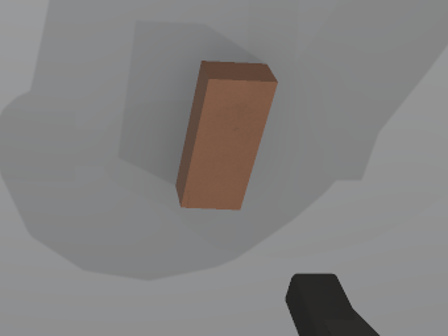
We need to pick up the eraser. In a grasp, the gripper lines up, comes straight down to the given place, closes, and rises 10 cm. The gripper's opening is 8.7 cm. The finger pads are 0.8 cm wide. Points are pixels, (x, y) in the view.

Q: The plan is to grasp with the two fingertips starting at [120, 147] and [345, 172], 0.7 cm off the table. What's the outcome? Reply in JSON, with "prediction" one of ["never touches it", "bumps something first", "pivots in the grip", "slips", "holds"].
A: {"prediction": "holds"}
